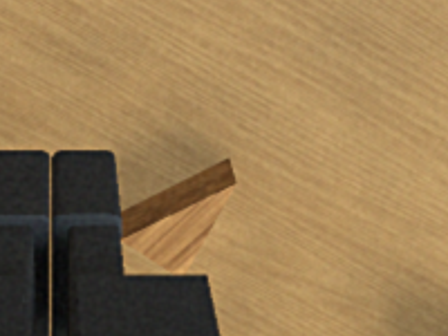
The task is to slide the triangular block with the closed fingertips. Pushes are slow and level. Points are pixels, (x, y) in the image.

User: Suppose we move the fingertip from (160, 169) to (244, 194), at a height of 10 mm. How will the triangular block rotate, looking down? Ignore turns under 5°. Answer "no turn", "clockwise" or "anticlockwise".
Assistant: clockwise
